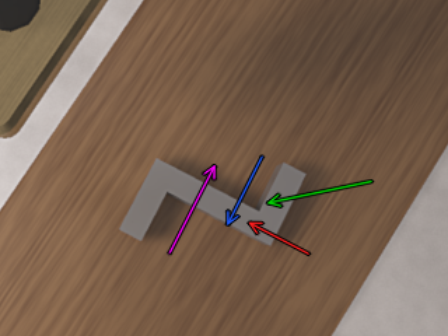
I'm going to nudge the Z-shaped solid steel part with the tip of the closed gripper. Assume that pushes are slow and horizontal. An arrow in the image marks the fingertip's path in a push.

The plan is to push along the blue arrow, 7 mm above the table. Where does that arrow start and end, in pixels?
From [262, 156] to [228, 223]

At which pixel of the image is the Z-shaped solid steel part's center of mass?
[211, 202]

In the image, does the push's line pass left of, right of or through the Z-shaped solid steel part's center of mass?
Right of it

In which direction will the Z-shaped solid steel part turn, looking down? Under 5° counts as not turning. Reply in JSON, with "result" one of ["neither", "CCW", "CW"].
{"result": "CW"}
